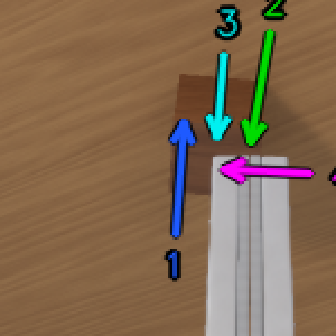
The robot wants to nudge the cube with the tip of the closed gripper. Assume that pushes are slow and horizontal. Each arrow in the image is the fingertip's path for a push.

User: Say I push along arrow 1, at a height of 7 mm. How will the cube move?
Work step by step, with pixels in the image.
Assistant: The push goes from (175, 234) to (184, 123).
In the image, it goes mostly up.
The center of mass is at (216, 135). Projected to the push's height, it's at (217, 124).
The push's line passes left of the center of mass.
Pushing up, left of the center of mass, turns it clockwise.
Answer: It slides, and turns clockwise by about 35° (seen from above).
